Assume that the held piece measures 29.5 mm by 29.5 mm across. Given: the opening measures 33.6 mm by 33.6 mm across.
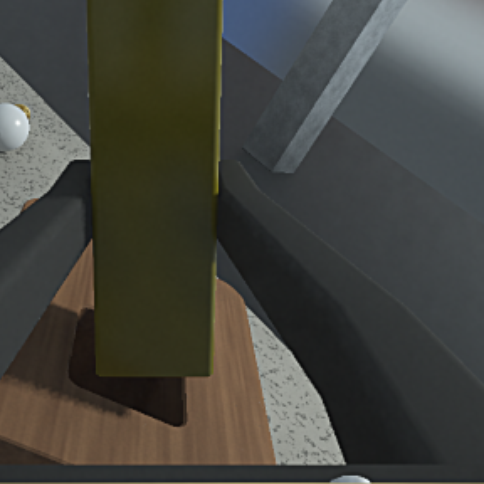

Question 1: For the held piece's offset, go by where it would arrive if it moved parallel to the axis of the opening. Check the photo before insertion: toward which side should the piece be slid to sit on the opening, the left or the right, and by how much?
The left, 3.5 mm
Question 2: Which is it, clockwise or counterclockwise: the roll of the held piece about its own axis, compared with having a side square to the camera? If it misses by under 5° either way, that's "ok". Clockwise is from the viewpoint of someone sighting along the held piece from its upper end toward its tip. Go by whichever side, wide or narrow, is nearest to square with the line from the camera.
ok
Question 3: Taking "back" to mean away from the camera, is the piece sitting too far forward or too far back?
too far forward
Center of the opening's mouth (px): (130, 361)
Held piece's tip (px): (154, 347)
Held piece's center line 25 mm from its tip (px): (154, 261)
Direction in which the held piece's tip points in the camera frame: [0.00, 0.96, 0.26]
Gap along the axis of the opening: 9.3 mm
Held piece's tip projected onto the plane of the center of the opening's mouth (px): (138, 371)
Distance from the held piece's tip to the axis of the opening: 3.9 mm
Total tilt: 28°
